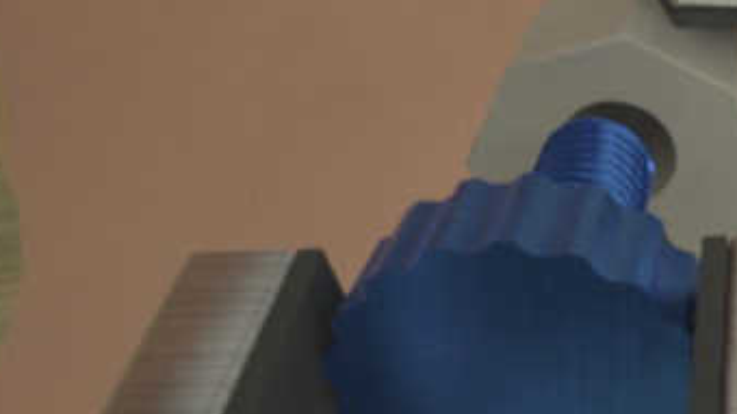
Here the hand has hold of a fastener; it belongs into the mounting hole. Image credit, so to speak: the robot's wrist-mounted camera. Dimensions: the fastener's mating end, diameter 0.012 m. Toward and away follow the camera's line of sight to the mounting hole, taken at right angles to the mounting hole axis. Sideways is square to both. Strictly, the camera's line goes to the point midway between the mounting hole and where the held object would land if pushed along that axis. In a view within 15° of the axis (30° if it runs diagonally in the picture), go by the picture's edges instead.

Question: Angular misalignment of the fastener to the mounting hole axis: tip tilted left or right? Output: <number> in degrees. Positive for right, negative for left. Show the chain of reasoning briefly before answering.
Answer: Tip at (597,166)
30 mm back along its center line: (540,343)
If it were straight, that would be at (540,343)
The difference has a component of 0.0 px right
At about 12.74 px/mm, that's 0.0 / 12.74 = 0.0 mm
Its rear end leans asin(0.0 / 30) = 0° that way
Final answer: 0

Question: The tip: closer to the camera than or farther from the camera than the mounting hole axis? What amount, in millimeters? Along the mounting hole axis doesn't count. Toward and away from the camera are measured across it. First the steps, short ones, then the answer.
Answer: Tip at (597,166), mounting hole at (617,154)
Gap along the axis ≈ 9.1 mm
Pushed straight in, it lands at (610,126)
Its miss has a component of 24.5 px closer to the camera
Scale that way ≈ 7.83 px/mm
Offset = 24.5 / 7.83 = 3.1 mm
Final answer: 3.1 mm closer

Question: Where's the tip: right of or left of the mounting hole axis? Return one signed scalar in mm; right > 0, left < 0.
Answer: -1.6

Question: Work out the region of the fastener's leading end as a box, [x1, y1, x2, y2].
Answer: [541, 116, 653, 213]

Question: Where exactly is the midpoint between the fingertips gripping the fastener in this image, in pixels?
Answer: (545,336)

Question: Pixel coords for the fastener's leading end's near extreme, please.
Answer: (612,119)

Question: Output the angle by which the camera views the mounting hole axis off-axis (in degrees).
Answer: 29
